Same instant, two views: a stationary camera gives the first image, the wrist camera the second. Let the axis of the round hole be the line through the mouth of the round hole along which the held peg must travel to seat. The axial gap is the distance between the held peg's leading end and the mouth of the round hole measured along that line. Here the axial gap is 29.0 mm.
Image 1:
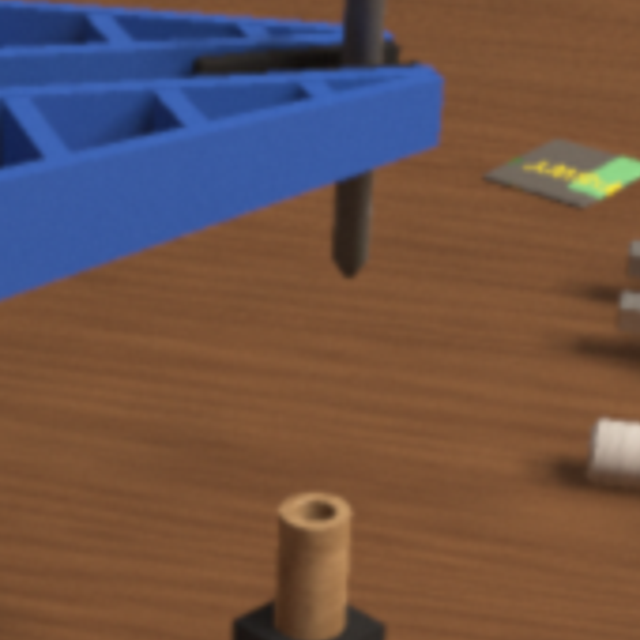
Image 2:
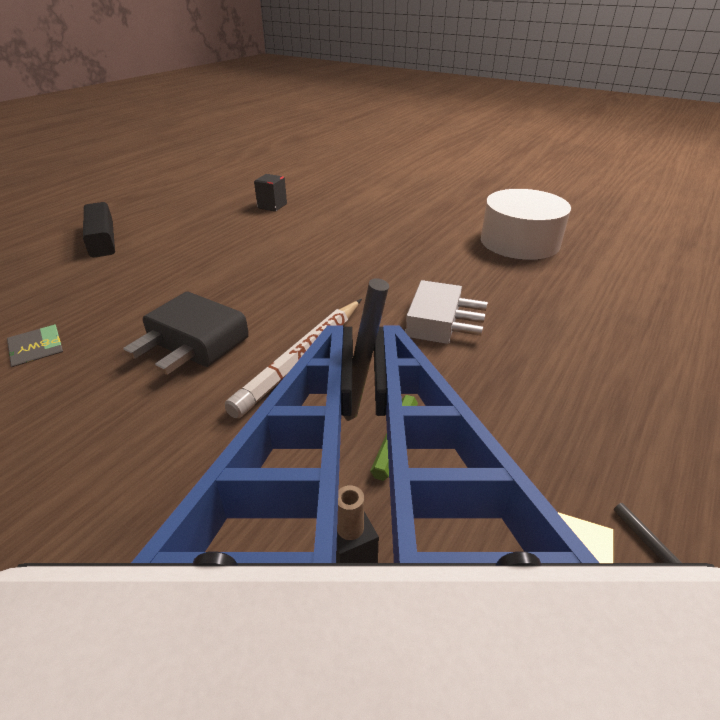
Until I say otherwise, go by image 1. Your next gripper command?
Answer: Tilt the held peg's tail end 10 degrees away from the camera, pivoting on its tip. Shift the held peg 2.3 mm left and 1.0 mm toward the camera. Then push it straight in.
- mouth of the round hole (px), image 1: (315, 510)
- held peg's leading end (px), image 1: (348, 275)
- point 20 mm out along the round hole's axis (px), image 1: (323, 353)
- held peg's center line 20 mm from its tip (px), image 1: (358, 114)
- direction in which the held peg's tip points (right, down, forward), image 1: [-0.01, 0.76, 0.65]
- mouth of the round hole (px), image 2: (349, 497)
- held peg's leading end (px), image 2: (348, 418)
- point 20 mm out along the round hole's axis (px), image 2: (348, 450)
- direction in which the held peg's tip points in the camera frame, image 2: [-0.16, 0.73, 0.67]
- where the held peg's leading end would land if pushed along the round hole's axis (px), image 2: (349, 490)
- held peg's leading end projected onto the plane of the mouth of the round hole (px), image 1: (335, 507)
